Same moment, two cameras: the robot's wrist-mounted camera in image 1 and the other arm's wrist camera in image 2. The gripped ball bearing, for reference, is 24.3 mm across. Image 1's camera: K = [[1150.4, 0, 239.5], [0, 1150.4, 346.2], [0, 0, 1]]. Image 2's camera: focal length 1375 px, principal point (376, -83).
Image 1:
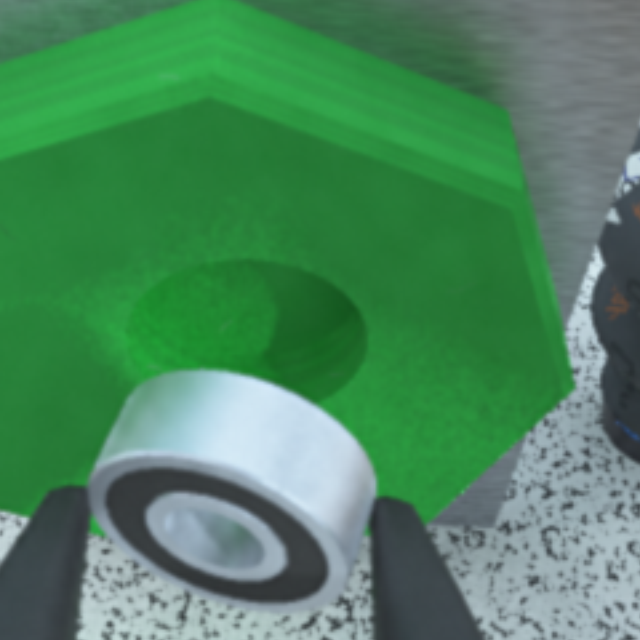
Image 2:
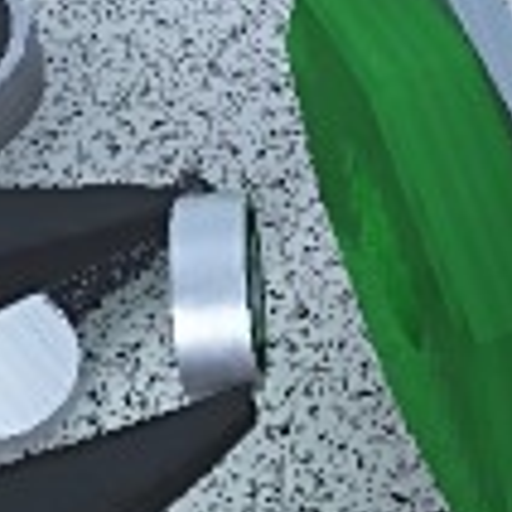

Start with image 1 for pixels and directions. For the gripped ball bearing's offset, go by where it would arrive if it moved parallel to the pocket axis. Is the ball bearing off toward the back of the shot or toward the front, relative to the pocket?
Toward the front
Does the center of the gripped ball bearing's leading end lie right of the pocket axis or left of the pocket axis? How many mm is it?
Right, 0.4 mm
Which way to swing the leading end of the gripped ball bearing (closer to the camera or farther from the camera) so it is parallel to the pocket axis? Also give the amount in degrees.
Farther, 1.2°
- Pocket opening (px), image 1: (246, 344)
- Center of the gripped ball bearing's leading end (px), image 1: (247, 458)
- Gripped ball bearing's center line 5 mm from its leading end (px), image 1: (229, 502)
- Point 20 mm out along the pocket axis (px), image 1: (240, 508)
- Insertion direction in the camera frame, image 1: [0.03, -0.76, 0.64]
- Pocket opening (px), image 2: (386, 256)
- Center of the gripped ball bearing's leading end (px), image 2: (256, 289)
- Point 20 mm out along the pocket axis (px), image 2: (237, 311)
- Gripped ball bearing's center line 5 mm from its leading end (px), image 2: (215, 293)
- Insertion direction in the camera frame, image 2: [0.93, -0.29, 0.22]
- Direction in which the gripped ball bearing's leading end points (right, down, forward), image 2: [1.00, -0.09, 0.01]
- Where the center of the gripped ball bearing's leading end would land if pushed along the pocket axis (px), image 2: (386, 242)
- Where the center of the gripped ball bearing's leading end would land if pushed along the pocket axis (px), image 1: (251, 317)
